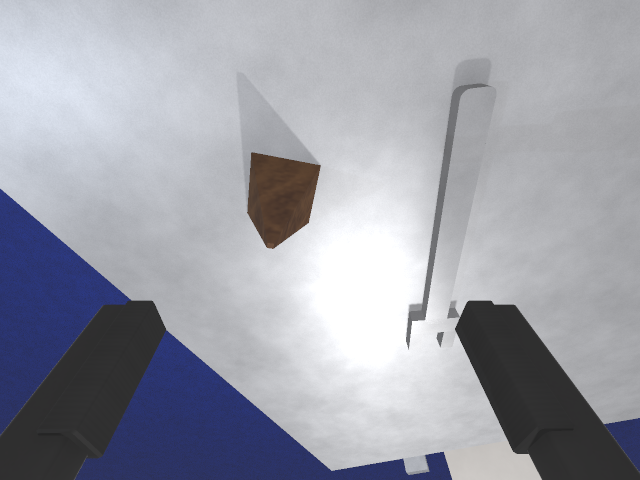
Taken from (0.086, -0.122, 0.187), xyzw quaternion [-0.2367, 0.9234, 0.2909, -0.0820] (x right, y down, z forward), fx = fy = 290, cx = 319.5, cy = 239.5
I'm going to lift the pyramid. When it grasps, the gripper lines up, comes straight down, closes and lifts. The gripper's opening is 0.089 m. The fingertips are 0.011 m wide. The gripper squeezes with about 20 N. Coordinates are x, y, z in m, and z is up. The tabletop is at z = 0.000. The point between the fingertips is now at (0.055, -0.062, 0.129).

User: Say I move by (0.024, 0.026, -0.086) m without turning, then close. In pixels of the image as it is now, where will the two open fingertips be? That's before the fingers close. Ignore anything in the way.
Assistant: (174, 209) and (333, 210)

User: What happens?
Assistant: It's held firmly, and lifts cleanly.
